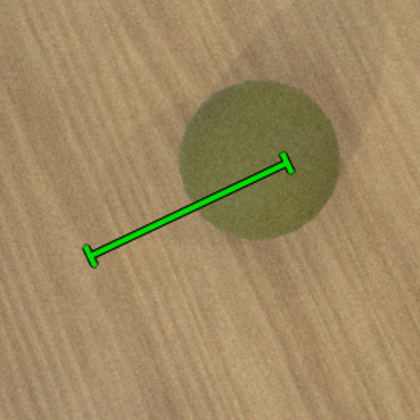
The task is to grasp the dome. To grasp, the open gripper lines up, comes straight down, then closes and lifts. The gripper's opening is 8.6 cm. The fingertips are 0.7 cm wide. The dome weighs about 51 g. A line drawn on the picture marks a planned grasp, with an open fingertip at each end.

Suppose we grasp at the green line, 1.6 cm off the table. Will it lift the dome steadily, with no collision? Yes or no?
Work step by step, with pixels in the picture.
Open fingertips: (90, 256) and (287, 163)
Way in: a finger hits the dome at (281, 150).
Answer: No
